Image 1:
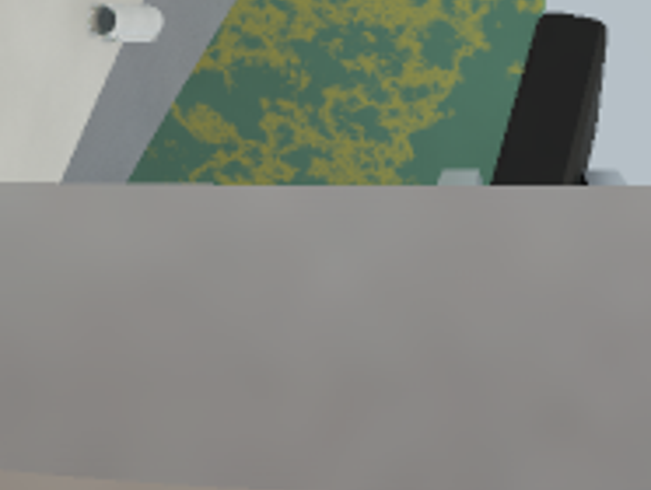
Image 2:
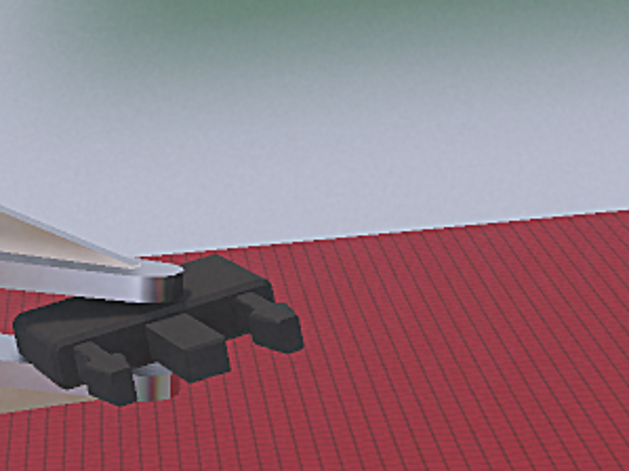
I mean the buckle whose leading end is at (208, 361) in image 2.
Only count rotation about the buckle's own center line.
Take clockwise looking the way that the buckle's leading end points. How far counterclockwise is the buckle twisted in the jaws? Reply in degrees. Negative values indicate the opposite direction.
-13
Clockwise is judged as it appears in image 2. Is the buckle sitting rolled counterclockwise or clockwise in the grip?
Counterclockwise
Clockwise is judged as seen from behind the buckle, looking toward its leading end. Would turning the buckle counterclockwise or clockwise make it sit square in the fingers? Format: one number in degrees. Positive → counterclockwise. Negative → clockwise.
13
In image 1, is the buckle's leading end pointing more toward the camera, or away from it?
Away
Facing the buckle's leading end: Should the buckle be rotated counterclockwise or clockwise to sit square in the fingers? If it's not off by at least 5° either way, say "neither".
Clockwise
